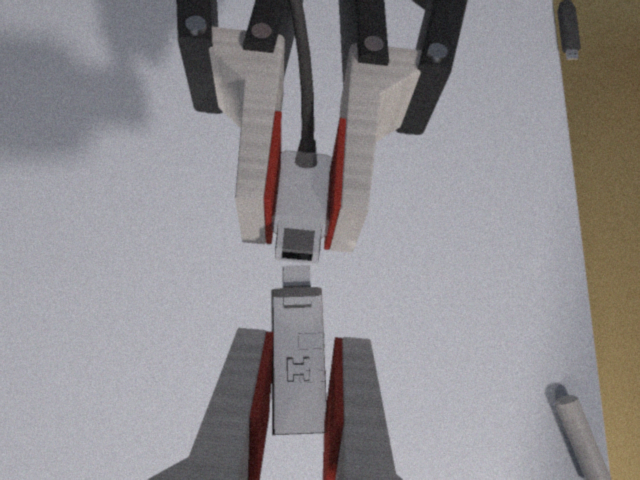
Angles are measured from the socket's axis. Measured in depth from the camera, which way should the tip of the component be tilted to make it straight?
Away from the camera
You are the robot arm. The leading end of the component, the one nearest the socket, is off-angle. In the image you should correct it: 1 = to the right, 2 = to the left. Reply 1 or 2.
1
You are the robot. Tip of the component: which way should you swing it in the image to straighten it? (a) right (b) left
a
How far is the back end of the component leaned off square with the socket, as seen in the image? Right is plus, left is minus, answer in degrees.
7°
